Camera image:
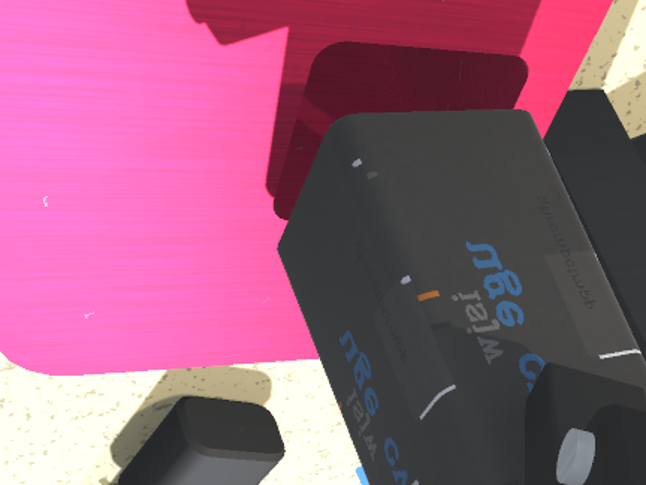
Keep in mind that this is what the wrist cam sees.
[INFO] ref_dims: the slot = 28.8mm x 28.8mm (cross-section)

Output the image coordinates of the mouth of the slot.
(399,141)

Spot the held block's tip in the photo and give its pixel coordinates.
(401,183)

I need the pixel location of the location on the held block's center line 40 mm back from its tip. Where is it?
(521,465)

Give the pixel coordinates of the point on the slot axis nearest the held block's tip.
(413,175)

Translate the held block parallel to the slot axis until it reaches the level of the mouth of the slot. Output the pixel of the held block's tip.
(386,149)

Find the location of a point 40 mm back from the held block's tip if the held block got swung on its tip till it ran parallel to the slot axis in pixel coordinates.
(513,446)

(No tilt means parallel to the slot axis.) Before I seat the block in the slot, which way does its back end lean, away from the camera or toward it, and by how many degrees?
Away from the camera, by 10 degrees.

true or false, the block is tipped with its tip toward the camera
true

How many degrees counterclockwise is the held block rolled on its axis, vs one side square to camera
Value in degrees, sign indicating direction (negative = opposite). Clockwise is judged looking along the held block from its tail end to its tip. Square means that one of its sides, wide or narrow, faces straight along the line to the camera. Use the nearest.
-34

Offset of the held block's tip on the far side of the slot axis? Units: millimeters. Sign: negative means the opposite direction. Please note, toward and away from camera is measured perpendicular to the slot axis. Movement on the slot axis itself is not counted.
0
